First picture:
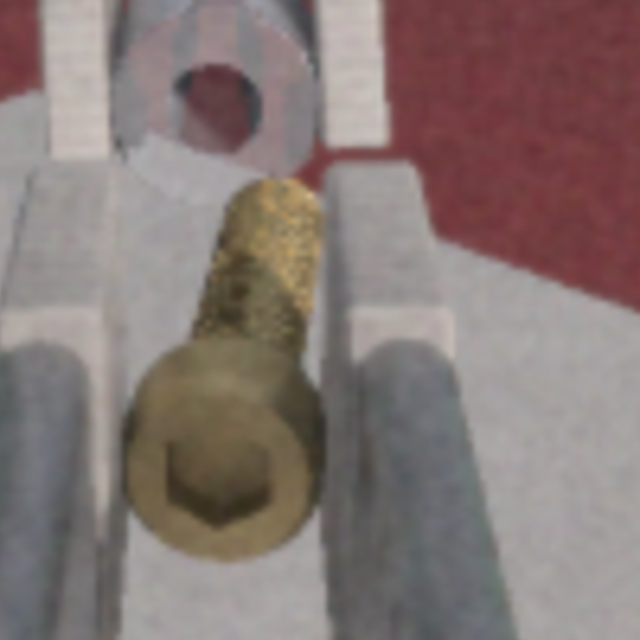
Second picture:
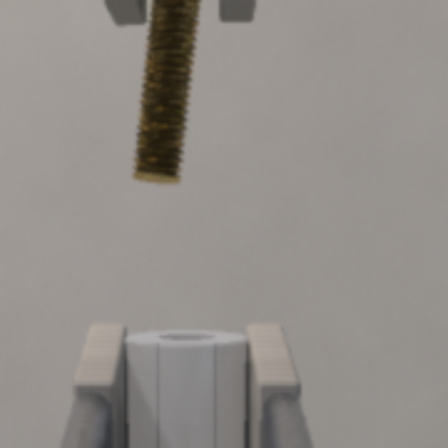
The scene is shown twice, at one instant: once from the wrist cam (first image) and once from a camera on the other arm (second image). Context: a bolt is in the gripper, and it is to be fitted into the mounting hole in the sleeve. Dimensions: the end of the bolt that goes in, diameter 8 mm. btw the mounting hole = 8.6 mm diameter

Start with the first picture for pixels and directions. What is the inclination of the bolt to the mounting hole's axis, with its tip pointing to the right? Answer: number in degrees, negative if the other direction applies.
6
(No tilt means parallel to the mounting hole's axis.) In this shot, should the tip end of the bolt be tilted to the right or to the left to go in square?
It should be tilted to the left.
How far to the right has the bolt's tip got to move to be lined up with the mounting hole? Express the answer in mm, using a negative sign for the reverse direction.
-4.8
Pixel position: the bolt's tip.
(274, 223)
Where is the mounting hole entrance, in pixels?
(214, 110)
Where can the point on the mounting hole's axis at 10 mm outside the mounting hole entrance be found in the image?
(213, 148)
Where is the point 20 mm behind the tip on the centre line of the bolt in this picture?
(247, 343)
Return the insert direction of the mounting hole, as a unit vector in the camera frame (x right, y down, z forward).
[0.00, -0.21, 0.98]
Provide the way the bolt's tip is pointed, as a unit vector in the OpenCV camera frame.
[0.11, -0.24, 0.97]
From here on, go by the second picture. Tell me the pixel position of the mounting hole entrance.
(186, 336)
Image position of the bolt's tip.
(156, 180)
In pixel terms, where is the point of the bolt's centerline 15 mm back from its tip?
(166, 85)
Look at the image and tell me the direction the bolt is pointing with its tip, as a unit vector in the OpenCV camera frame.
[-0.11, 0.99, -0.06]
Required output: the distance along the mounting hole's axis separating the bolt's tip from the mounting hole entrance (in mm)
23.8
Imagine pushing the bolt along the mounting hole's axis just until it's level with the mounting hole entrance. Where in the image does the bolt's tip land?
(155, 335)
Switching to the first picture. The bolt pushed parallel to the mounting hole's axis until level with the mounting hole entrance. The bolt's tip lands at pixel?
(269, 121)
